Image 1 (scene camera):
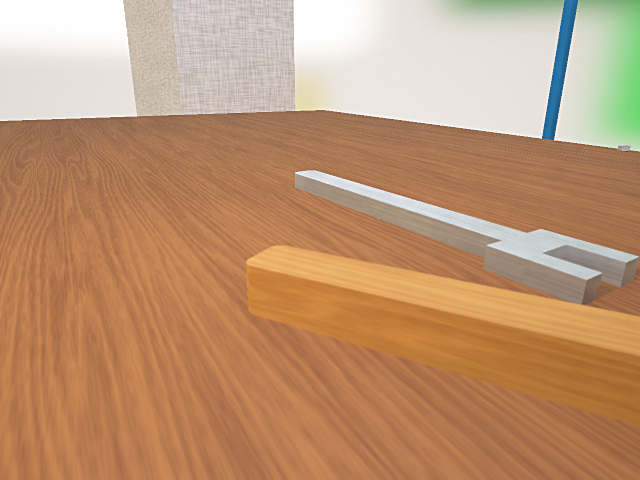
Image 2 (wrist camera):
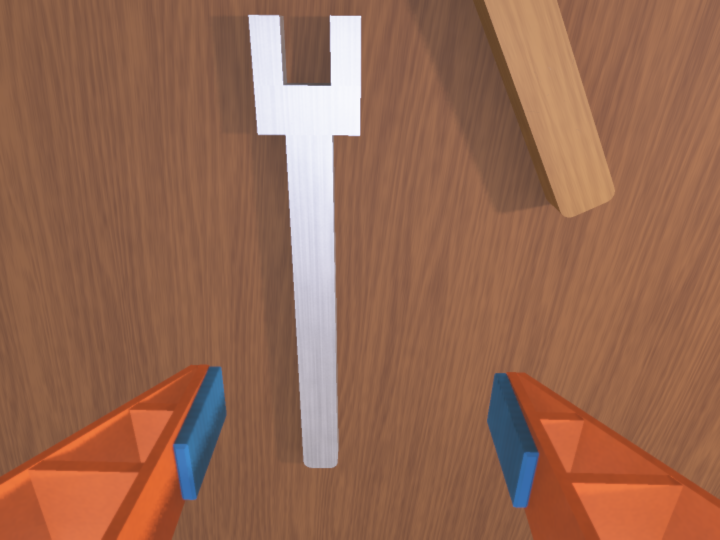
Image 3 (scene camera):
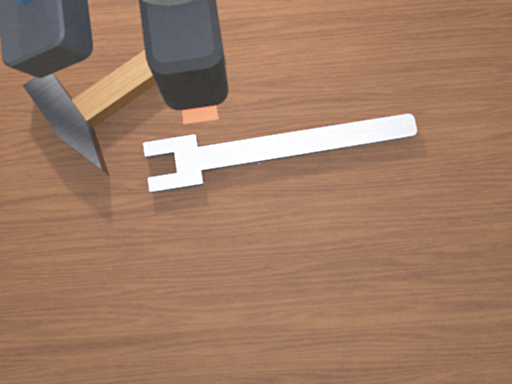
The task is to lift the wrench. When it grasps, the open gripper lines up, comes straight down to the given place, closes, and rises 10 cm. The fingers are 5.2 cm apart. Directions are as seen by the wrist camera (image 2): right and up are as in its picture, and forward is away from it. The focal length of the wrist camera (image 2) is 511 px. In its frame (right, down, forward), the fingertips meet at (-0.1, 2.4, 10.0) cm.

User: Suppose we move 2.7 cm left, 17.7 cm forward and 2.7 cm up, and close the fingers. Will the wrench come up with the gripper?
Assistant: Yes.

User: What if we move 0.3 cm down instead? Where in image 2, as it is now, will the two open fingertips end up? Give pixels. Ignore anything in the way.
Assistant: (224, 407) and (490, 413)

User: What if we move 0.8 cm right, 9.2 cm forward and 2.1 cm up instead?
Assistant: (310, 277) and (448, 280)

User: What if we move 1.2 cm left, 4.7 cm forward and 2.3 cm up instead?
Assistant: (227, 273) and (407, 277)

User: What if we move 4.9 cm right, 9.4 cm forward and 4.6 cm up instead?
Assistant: (419, 210) and (556, 213)

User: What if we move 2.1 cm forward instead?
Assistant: (247, 369) and (467, 374)

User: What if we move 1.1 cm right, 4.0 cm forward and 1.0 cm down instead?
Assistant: (304, 393) and (494, 398)

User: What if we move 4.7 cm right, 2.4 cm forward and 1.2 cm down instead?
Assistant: (446, 417) and (661, 422)
